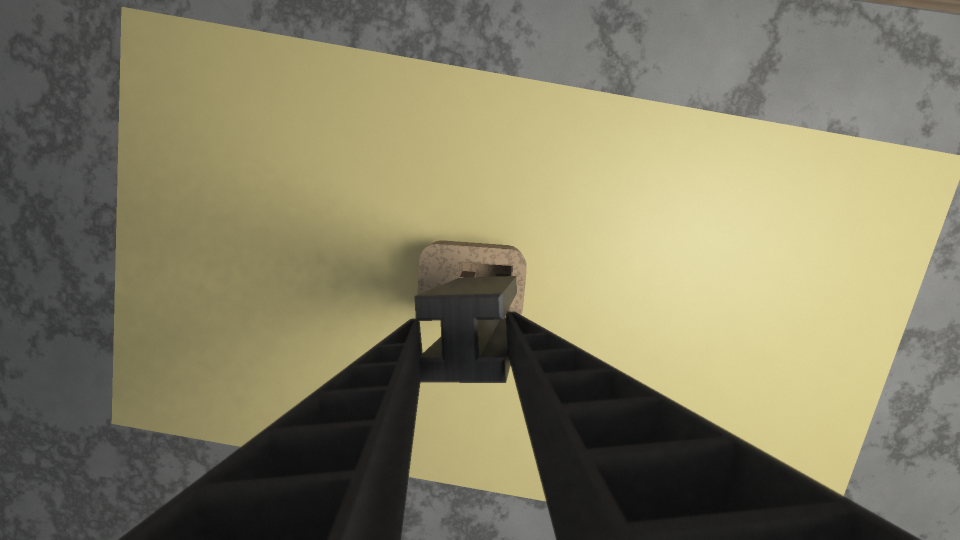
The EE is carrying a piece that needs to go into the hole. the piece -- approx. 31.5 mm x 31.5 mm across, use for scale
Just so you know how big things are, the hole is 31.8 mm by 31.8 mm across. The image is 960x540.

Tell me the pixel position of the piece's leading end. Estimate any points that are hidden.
(488,305)
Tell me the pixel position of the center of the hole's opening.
(484,289)
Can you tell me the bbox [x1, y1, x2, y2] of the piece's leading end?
[462, 278, 516, 331]
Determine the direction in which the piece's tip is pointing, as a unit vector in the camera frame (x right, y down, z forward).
[0.15, -0.06, 0.99]
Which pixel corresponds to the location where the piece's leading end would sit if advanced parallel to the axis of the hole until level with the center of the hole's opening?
(489,293)
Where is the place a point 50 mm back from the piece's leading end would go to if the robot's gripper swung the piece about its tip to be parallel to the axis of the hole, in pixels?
(488,334)
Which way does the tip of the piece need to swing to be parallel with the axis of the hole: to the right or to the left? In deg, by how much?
Left, 7.1°
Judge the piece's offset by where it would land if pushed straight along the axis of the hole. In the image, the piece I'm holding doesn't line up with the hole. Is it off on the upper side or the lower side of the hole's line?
lower
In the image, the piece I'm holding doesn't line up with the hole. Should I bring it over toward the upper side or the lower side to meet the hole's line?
upper
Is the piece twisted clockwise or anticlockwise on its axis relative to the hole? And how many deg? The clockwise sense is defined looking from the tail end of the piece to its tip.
Anticlockwise, 7.1°
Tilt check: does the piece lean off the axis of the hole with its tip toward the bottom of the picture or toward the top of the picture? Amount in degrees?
Down, 5.5°
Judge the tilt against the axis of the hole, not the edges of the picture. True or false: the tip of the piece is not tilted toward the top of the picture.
True
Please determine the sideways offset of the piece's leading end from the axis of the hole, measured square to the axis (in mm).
3.9 mm
